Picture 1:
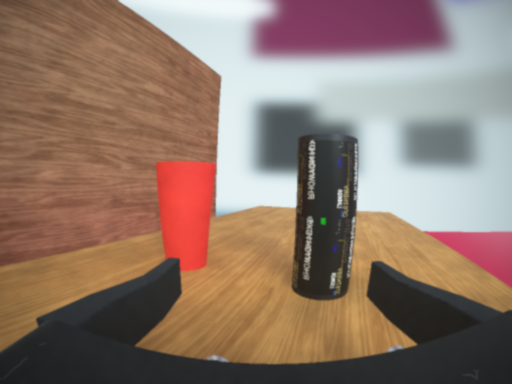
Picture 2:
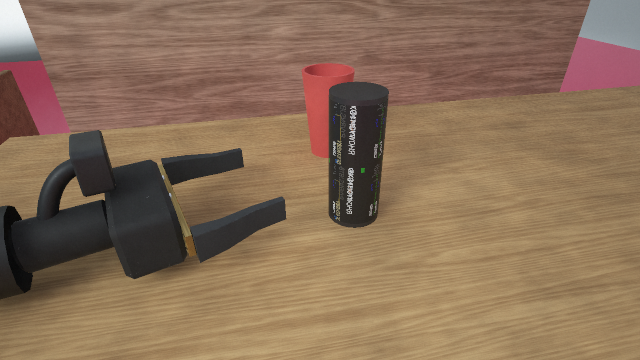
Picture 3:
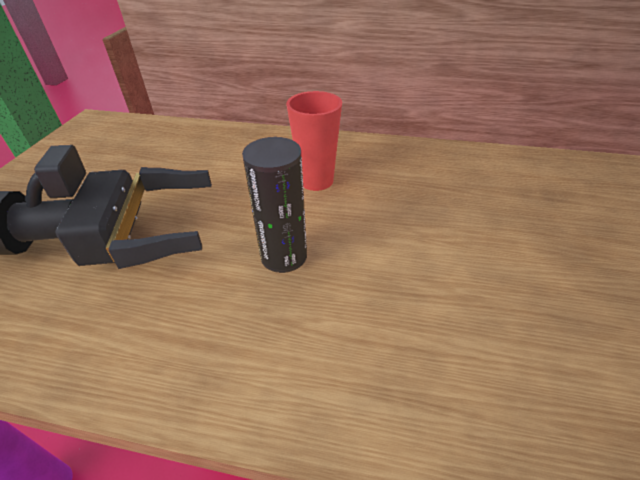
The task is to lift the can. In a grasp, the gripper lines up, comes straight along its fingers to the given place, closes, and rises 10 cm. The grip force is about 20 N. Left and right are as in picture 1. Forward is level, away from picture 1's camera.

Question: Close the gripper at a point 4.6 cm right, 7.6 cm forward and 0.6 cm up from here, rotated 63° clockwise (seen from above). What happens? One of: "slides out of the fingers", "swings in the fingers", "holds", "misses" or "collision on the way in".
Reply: holds
